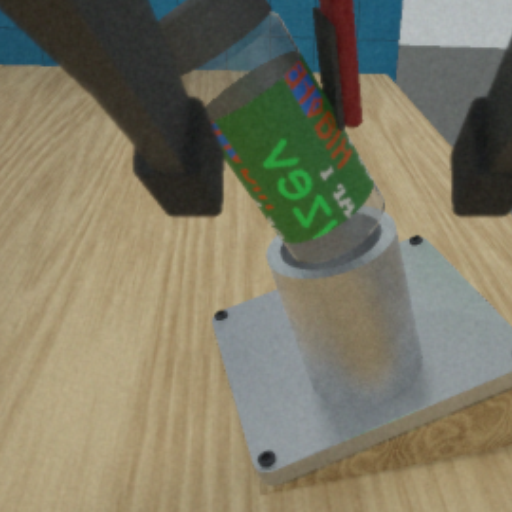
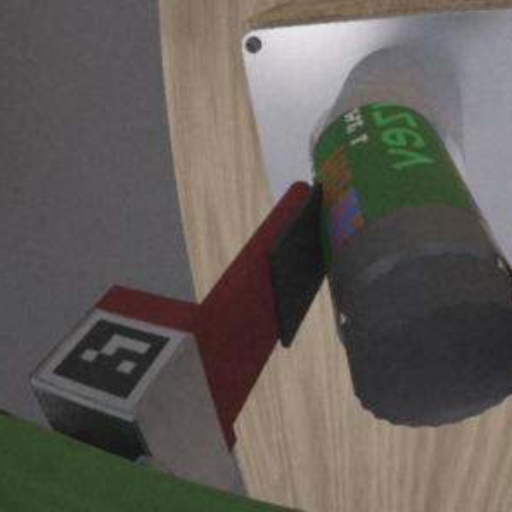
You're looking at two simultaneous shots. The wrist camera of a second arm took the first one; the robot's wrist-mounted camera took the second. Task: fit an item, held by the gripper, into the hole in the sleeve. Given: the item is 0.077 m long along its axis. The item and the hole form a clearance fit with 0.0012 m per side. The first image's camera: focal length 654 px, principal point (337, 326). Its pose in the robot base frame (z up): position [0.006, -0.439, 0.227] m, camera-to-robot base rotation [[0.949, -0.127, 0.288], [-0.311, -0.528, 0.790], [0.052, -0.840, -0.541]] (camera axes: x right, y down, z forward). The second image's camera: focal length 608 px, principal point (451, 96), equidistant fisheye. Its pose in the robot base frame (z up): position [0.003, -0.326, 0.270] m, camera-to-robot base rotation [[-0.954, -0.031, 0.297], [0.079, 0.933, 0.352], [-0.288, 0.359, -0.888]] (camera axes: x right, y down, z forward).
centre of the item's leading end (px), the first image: (340, 231)
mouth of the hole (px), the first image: (330, 239)
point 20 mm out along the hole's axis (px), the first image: (315, 187)
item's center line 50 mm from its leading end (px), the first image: (252, 92)
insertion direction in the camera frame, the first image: [0.23, 0.77, 0.60]
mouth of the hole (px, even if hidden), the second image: (386, 179)
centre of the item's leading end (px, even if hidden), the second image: (371, 145)
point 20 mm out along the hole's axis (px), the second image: (379, 215)
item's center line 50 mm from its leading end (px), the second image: (413, 268)
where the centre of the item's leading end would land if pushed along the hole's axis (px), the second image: (376, 129)
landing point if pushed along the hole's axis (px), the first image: (347, 259)

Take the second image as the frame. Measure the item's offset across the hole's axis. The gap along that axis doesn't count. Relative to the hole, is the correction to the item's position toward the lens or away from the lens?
Away from the lens

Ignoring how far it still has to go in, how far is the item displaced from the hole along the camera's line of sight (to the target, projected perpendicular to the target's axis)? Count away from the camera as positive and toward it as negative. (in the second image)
-14.8 mm

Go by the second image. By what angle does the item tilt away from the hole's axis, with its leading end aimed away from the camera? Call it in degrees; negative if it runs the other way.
-1

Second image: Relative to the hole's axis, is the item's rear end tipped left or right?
right
